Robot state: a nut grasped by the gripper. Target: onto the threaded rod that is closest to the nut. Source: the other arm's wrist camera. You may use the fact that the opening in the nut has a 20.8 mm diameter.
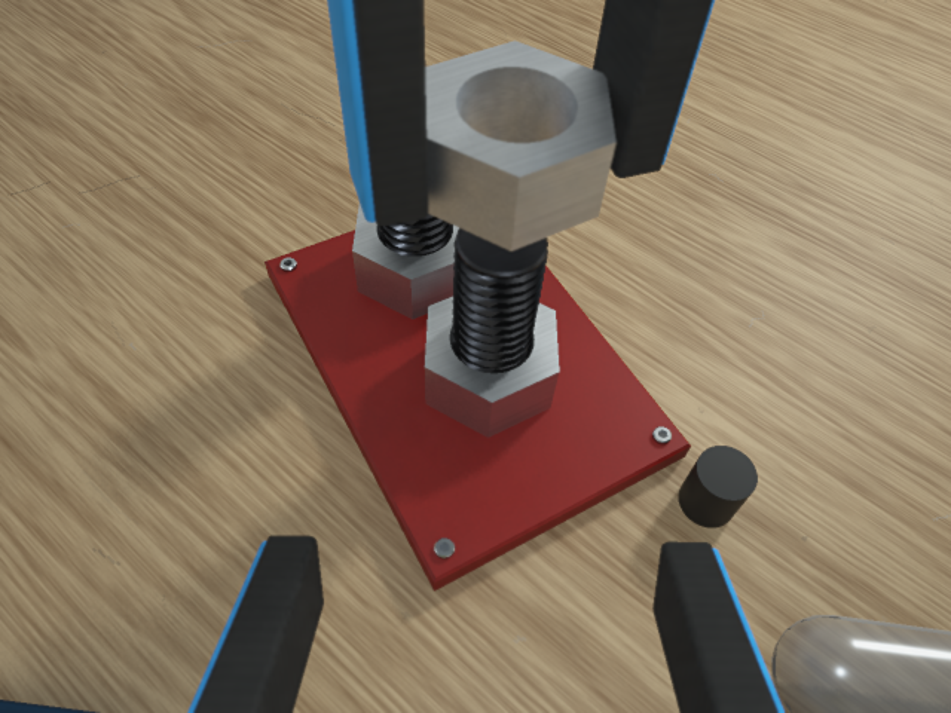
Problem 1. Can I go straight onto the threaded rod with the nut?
Yes. It's lined up and straight, so push it straight on.
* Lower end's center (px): (509, 180)
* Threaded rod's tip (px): (502, 239)
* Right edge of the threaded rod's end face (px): (545, 243)
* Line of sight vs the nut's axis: 48.6 deg
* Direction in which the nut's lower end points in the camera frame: [-0.04, 0.57, 0.82]
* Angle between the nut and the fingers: 0.0 deg
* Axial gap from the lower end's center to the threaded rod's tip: 16.3 mm
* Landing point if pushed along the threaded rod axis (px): (503, 240)
